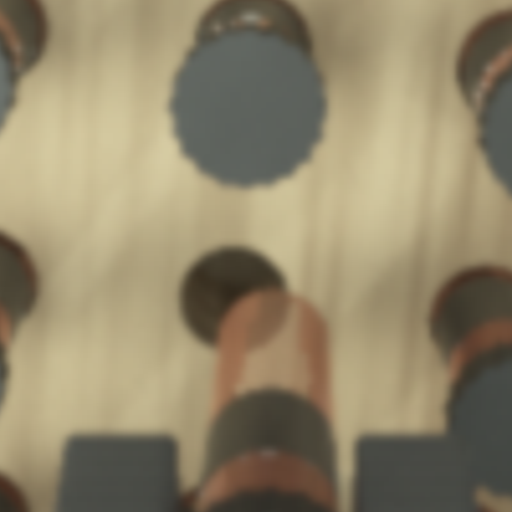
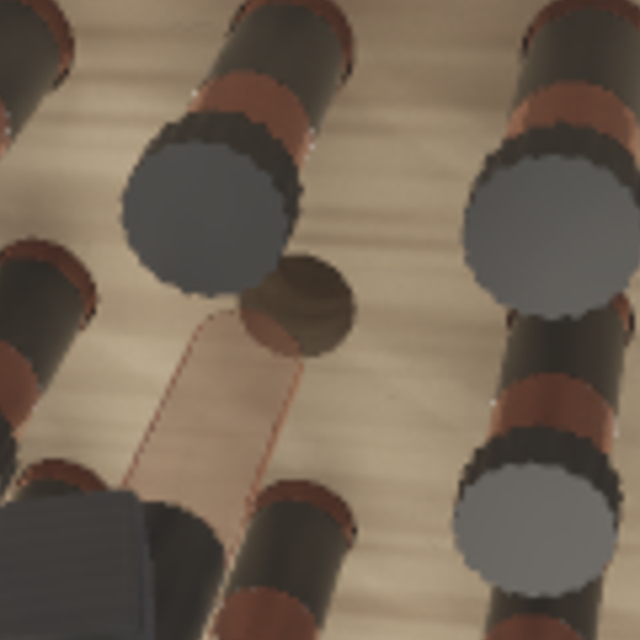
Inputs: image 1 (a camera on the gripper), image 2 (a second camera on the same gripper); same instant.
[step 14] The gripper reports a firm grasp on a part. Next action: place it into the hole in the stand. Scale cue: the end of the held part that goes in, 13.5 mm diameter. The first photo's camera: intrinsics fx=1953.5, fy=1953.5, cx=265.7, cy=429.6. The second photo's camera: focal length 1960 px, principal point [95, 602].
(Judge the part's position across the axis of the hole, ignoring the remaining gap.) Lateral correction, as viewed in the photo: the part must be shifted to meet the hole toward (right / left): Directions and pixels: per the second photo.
Right
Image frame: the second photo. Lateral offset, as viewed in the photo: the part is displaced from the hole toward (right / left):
Left
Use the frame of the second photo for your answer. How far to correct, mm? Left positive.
-3.2 mm
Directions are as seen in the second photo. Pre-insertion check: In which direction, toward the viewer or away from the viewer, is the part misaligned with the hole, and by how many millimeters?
Toward the viewer, 4.4 mm
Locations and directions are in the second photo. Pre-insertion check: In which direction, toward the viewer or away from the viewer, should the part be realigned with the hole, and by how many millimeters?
Away from the viewer, 4.4 mm
